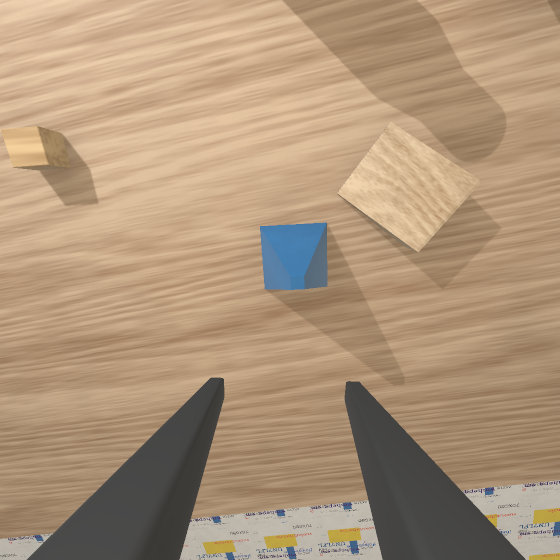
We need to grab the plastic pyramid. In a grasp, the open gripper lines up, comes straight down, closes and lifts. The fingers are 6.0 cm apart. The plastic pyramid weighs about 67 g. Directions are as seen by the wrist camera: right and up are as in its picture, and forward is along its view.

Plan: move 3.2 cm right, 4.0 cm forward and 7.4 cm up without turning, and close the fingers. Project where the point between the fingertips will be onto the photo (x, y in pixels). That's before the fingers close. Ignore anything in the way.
(333, 248)

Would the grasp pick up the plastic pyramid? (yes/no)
no

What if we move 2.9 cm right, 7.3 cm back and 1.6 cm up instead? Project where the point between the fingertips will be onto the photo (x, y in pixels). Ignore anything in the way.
(415, 446)

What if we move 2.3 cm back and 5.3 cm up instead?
(285, 281)

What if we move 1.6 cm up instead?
(284, 355)

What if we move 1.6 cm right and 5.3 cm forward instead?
(306, 357)

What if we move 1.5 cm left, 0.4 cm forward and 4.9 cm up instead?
(255, 290)

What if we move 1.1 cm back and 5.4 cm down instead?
(284, 517)

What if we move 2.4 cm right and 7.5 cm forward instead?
(313, 349)

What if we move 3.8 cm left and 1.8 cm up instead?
(207, 352)
